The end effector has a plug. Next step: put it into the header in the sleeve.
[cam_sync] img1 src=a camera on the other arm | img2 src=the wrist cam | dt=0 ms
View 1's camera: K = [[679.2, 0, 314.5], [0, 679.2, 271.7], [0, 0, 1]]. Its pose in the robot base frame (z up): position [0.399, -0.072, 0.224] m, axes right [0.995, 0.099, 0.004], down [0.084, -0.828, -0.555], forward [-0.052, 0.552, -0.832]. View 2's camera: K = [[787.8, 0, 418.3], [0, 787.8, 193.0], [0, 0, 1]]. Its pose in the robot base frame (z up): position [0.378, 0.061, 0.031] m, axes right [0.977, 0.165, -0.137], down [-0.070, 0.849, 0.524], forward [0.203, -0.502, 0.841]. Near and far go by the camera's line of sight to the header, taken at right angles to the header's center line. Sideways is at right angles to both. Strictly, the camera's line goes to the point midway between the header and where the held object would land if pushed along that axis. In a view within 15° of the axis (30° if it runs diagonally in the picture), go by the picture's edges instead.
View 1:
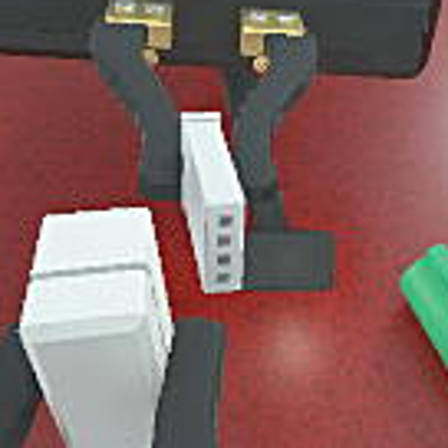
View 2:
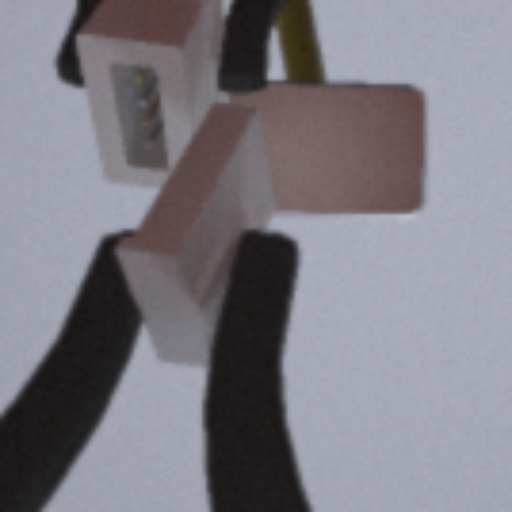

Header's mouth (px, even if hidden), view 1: (114, 283)
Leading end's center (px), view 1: (224, 250)
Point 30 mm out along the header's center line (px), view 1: (122, 180)
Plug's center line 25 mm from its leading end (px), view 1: (202, 171)
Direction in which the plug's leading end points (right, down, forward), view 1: [0.27, 0.65, -0.71]
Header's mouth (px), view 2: (140, 119)
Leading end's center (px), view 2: (246, 158)
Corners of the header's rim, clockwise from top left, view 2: (108, 61), (156, 68), (169, 171), (126, 166)
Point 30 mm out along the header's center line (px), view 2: (63, 264)
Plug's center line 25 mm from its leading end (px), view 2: (180, 287)
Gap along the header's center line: 7.1 mm
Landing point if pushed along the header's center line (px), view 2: (256, 128)
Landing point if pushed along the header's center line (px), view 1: (227, 277)
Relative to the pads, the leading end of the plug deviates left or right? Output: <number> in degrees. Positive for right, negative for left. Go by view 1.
9
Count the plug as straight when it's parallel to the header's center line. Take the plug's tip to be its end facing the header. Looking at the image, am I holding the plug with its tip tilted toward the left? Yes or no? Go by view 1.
No
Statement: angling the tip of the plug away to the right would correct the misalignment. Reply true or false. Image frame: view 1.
false
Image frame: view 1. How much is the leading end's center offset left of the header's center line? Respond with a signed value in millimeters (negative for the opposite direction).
-17.9
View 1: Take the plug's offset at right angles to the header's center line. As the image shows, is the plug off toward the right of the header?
Yes
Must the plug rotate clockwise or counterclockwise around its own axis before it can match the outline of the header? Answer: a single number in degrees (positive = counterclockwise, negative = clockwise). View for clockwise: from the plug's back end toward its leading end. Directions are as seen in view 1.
-7
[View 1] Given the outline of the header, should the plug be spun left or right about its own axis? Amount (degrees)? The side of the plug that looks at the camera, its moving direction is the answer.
Left, 7°
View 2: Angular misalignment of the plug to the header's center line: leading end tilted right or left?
Right
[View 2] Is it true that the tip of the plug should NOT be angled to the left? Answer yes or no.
no
